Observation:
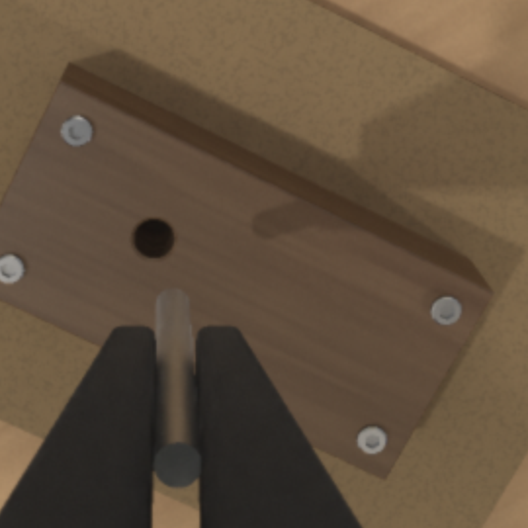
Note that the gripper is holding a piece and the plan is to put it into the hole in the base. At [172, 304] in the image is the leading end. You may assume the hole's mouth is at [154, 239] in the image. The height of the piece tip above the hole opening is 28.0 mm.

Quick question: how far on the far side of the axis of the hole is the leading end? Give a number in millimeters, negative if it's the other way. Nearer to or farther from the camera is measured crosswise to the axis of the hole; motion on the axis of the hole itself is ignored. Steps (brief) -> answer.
Leading end at [172, 304], hole at [154, 239]
Gap along the axis ≈ 28.0 mm
Pushed straight in, it lands at [173, 243]
Its miss has a component of 3.1 px away from the camera
Scale that way ≈ 6.43 px/mm
Offset = 3.1 / 6.43 = 0.5 mm
So: 0.5
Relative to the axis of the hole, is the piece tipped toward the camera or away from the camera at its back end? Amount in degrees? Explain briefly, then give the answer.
If it were straight, the piece would be seen about 19° from end-on
It's seen about 15° from end-on
Its back end leans 19 - 15 = 4° toward the camera, so its leading end points away from the camera
So: toward, 4°
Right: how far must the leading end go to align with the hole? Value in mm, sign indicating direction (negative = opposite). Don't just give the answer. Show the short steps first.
Leading end at [172, 304], hole at [154, 239]
Gap along the axis ≈ 28.0 mm
Pushed straight in, it lands at [173, 243]
Its miss has a component of 19.2 px right
Scale that way ≈ 6.69 px/mm
Offset = 19.2 / 6.69 = 2.9 mm
So: -2.9
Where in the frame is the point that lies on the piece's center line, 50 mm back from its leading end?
[177, 445]
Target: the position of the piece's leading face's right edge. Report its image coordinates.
[189, 304]
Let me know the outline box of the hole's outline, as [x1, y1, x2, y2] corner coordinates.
[133, 219, 174, 259]
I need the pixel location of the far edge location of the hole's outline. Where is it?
[153, 259]
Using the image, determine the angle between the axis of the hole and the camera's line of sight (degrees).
16°
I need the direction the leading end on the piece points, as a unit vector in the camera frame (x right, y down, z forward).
[-0.01, -0.17, 0.99]
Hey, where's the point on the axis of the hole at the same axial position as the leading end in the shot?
[150, 300]
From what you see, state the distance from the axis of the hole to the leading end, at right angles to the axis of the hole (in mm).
2.9 mm
